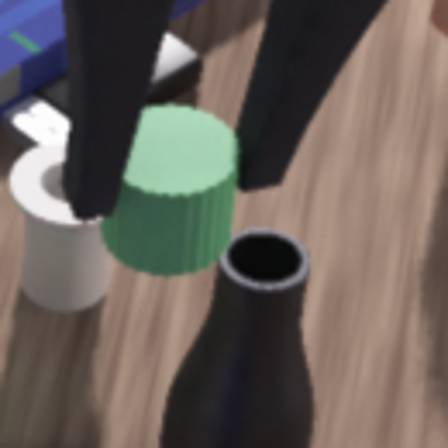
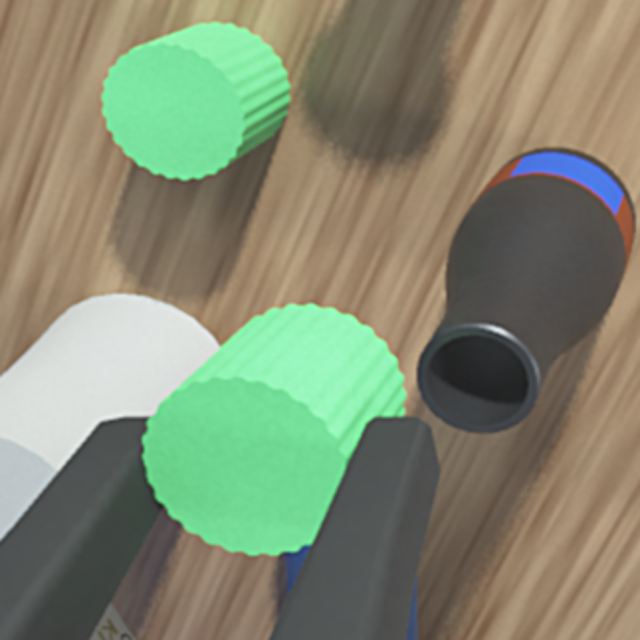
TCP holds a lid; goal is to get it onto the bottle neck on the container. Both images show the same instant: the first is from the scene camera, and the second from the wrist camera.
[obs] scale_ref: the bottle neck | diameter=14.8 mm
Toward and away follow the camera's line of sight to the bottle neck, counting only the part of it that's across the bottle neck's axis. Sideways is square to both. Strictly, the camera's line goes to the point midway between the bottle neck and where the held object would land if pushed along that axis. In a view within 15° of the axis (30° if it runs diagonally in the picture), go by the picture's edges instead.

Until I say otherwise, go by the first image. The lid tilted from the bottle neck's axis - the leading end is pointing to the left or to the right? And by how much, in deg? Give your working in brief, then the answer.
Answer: Leading end at (165, 231)
10 mm back along its center line: (169, 183)
If it were straight, that would be at (171, 182)
The difference has a component of 2.1 px to the left
At about 6.53 px/mm, that's 2.1 / 6.53 = 0.3 mm
Its tail end leans asin(0.3 / 10) = 2° that way, so its leading end points to the right
So: Right, 2°
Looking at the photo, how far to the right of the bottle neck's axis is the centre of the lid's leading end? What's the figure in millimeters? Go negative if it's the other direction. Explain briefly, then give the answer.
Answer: Leading end at (165, 231), bottle neck at (264, 257)
Gap along the axis ≈ 6.7 mm
Pushed straight on, it lands at (161, 263)
Its miss has a component of 101.1 px to the left
Scale that way ≈ 6.33 px/mm
Offset = 101.1 / 6.33 = 16.0 mm
So: -16.0
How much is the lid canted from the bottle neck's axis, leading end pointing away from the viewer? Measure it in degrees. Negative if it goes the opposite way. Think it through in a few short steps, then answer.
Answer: If it were straight, the lid would be seen about 48° from end-on
It's seen about 48° from end-on
Its tail end leans 48 - 48 = 0°
So: 0
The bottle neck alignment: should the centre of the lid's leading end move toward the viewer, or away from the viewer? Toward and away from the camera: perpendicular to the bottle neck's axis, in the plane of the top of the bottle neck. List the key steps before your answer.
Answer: The first image: leading end at (165, 231), bottle neck at (264, 257)
The second image: leading end at (315, 386), bottle neck at (477, 381)
Let g be the gap along the axis, d the offset away from the first image's camera, and s the offset to the right in the first image
s ≈ -16.0 mm
In the first image it looks 1.9 mm out along the axis: 0.74 g + 0.67 d + 0.02 s = 1.9
In the second image it looks 7.9 mm out along the axis: 0.52 g - 0.85 d - 0.05 s = 7.9
Solving: g = 6.8 mm, d = -4.2 mm
So: Away
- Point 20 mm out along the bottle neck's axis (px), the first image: (280, 160)
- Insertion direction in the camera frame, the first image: [0.00, 0.62, 0.79]
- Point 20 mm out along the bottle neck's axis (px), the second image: (430, 474)
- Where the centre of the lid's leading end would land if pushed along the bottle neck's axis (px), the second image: (337, 359)
